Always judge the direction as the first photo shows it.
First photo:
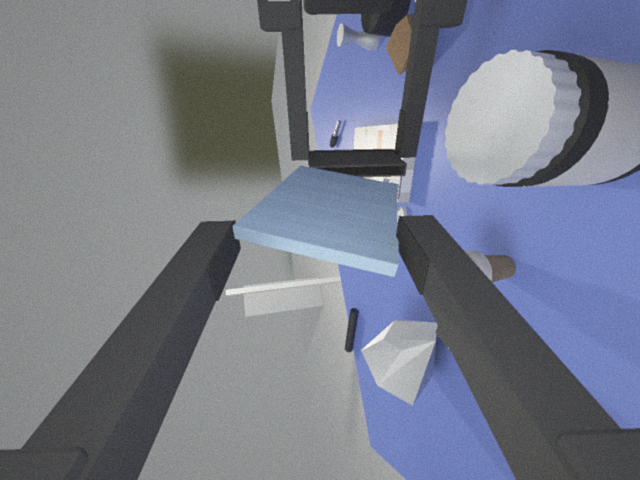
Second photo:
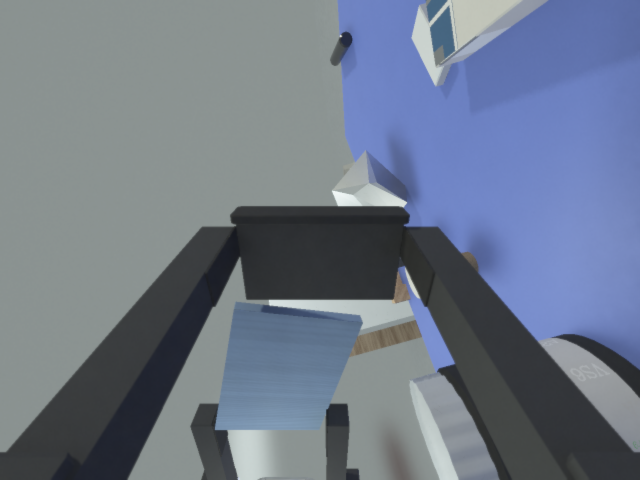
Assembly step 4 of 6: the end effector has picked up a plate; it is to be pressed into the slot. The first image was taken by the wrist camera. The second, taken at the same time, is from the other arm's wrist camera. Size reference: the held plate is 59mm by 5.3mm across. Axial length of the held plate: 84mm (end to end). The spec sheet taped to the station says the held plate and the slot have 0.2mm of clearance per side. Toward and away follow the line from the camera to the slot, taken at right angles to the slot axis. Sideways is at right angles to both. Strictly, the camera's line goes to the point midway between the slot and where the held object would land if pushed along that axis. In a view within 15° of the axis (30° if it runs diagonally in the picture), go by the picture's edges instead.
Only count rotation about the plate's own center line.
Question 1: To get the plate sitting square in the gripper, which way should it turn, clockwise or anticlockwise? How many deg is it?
Anticlockwise, 8°
